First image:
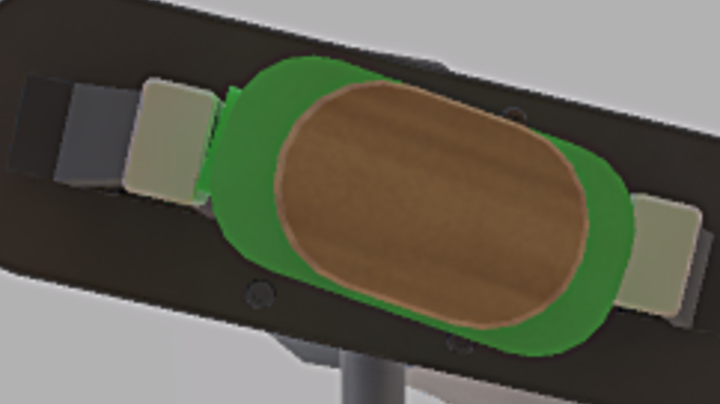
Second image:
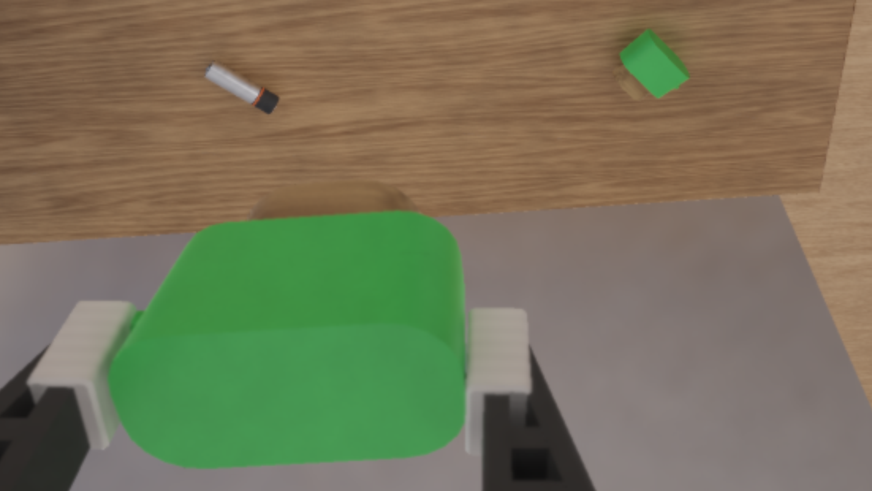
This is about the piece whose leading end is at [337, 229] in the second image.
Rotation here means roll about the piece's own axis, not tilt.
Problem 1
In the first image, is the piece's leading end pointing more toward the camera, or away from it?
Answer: toward
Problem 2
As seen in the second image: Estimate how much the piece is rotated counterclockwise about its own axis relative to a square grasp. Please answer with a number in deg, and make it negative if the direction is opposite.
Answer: 6
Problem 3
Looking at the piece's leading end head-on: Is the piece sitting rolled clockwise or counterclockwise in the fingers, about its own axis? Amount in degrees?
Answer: clockwise, 6°
